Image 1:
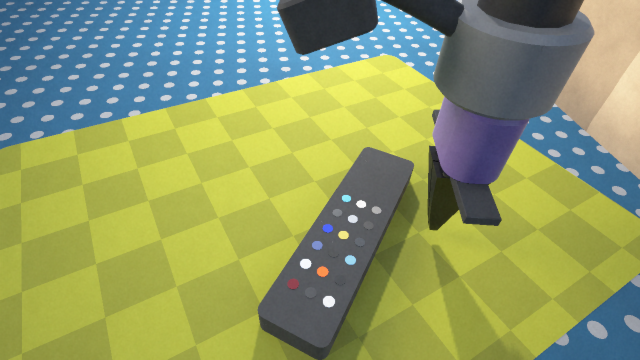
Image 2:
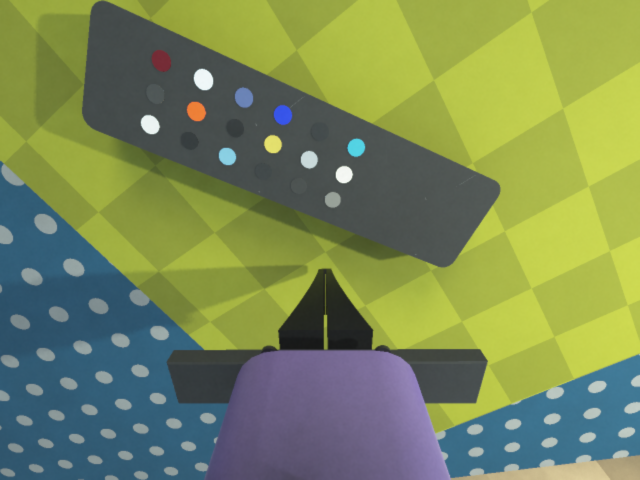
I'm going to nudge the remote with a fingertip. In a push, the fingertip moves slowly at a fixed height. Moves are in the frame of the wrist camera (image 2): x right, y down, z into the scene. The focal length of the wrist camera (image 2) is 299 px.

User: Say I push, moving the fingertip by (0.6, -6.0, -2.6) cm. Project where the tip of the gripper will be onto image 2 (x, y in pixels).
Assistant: (340, 143)

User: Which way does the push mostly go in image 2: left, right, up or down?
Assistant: up

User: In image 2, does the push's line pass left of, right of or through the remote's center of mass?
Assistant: Right of it

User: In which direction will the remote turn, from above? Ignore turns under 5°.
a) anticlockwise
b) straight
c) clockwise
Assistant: a
